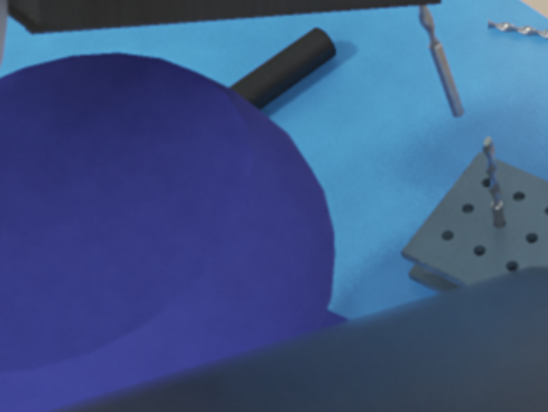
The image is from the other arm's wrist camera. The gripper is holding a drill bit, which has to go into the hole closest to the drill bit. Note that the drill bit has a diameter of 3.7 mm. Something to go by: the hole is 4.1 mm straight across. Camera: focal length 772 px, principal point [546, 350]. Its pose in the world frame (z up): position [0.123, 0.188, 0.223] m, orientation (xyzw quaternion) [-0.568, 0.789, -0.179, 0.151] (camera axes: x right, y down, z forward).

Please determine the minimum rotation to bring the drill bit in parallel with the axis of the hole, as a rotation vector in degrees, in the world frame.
[6, -9, 0]
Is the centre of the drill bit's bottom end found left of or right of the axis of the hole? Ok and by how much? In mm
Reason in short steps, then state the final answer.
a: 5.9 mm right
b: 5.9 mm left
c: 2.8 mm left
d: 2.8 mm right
Lower end at [458, 114], hole at [468, 208]
Gap along the axis ≈ 40.4 mm
Pushed straight in, it lands at [475, 202]
Its miss has a component of 8.5 px right
Scale that way ≈ 3.01 px/mm
Offset = 8.5 / 3.01 = 2.8 mm
Answer: d
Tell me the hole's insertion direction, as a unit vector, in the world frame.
[0.00, 0.00, -1.00]
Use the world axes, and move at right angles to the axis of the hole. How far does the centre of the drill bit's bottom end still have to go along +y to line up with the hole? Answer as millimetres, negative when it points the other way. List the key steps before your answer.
Move right ≈ -2.8 mm, along [-0.11, -0.99, 0.00]
Move farther from the camera ≈ -2.1 mm, along [0.99, -0.11, 0.00]
y: -2.8 × -0.99 + -2.1 × -0.11 = 3.0 mm
Answer: +3.0
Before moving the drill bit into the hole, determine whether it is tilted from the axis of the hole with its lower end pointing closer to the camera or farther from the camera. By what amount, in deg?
8° closer
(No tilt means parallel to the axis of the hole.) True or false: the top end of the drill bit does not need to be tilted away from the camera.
True
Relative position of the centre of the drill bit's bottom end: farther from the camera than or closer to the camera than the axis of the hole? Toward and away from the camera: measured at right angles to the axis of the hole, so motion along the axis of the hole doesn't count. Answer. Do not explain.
Farther
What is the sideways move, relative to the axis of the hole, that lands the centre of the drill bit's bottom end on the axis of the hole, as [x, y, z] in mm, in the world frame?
[-1.8, 3.0, 0.0]
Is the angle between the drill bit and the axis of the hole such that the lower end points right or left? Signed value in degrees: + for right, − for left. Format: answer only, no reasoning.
+7
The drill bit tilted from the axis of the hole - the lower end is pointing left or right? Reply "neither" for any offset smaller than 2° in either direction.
Right
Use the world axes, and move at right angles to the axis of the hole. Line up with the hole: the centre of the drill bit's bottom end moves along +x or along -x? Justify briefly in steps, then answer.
Move right ≈ -2.8 mm, along [-0.11, -0.99, 0.00]
Move farther from the camera ≈ -2.1 mm, along [0.99, -0.11, 0.00]
x: -2.8 × -0.11 + -2.1 × 0.99 = -1.8 mm
Answer: -x
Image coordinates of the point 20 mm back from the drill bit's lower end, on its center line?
[438, 54]
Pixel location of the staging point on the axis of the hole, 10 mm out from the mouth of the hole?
[464, 189]
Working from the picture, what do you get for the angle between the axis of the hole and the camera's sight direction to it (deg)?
38
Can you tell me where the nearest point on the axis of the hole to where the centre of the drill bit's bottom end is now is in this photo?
[450, 121]
